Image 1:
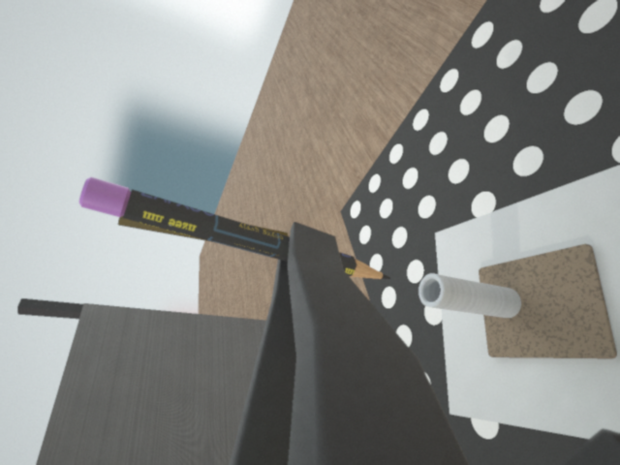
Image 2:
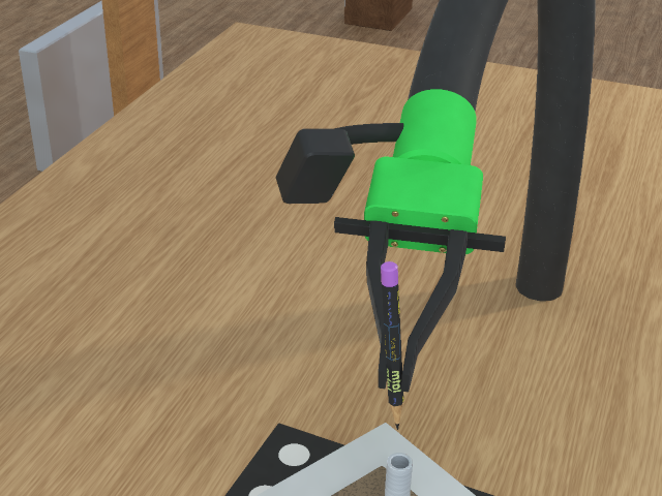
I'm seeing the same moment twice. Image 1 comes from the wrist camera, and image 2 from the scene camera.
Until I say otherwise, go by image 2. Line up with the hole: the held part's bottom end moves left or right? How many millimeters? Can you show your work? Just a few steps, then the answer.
Leading end at [397, 429], hole at [399, 461]
Gap along the axis ≈ 27.7 mm
Pushed straight in, it lands at [395, 460]
Its miss has a component of 4.6 px left
Scale that way ≈ 1.53 px/mm
Offset = 4.6 / 1.53 = 3.0 mm
=> right, 3.0 mm

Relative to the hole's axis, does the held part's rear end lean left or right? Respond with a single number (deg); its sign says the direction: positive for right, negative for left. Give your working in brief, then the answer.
Leading end at [397, 429]
50 mm back along its center line: [394, 368]
If it were straight, that would be at [402, 368]
The difference has a component of 7.7 px left
At about 1.63 px/mm, that's 7.7 / 1.63 = 4.7 mm
Its rear end leans asin(4.7 / 50) = 5° that way, so its leading end points right
=> -5
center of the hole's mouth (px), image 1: [430, 290]
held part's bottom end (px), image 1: [389, 278]
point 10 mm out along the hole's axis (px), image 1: [415, 287]
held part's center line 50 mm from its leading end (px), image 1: [297, 251]
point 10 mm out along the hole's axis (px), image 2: [400, 450]
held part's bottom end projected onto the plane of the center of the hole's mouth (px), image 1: [433, 285]

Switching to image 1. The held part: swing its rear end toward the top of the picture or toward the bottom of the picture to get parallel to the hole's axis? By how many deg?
down, 5 degrees

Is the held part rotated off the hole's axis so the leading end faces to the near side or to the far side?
far side

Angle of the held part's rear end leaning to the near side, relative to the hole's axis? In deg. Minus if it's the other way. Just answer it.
3
